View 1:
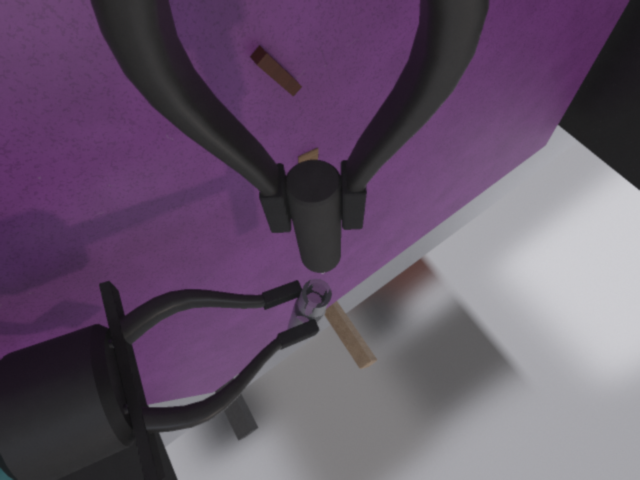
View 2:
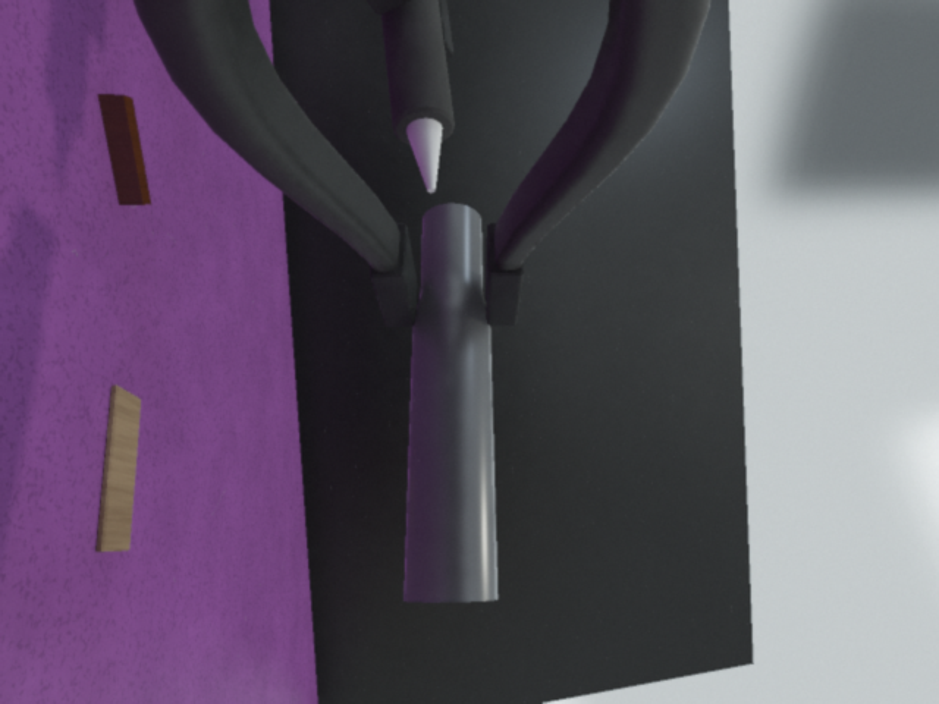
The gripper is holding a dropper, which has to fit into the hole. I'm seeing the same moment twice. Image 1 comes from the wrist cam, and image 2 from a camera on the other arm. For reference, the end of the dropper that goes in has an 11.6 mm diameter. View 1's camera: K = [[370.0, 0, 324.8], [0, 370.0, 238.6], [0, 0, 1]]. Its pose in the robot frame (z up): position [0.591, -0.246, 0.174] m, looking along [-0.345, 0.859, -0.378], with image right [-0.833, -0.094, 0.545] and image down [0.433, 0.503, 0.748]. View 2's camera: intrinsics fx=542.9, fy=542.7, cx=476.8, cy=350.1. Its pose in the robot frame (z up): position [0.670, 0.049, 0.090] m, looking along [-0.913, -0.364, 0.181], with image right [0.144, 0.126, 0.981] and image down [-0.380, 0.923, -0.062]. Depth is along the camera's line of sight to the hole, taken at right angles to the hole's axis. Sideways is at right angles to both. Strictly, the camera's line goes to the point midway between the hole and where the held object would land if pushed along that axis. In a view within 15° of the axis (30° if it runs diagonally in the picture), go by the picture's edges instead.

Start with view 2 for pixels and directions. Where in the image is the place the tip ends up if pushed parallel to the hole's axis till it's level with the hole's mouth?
(430, 230)
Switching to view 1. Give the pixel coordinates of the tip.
(322, 271)
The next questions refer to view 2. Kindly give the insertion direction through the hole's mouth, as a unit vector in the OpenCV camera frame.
[0.02, 0.92, -0.38]
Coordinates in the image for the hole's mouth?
(452, 221)
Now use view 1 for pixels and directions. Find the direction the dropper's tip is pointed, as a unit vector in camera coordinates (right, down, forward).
[0.04, 0.45, 0.89]
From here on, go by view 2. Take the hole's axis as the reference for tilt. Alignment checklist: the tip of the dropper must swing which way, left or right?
left
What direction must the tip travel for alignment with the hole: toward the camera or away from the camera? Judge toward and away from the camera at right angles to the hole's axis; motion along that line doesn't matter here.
Toward
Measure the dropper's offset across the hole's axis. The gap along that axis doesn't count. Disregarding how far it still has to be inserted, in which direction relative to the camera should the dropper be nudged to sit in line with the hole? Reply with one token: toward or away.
toward
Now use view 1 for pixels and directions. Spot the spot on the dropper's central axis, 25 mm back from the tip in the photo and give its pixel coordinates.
(320, 252)
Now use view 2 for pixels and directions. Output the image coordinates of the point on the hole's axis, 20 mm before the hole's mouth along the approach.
(452, 168)
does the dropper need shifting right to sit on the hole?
yes
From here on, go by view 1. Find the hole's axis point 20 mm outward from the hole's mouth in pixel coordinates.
(322, 282)
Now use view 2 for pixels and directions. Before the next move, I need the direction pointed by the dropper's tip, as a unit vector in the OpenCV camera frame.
[0.13, 0.97, -0.23]
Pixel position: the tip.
(431, 190)
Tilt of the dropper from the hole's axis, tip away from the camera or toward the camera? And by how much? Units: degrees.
Away, 9°
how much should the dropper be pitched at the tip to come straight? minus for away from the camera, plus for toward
+9°
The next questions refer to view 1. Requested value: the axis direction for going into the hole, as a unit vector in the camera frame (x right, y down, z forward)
[-0.15, 0.42, 0.90]
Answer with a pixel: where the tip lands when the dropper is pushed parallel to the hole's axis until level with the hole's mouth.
(318, 280)
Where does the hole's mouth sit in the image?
(316, 293)
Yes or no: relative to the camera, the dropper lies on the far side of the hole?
Yes
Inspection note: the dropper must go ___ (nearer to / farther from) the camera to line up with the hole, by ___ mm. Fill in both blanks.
Nearer to, 7.7 mm
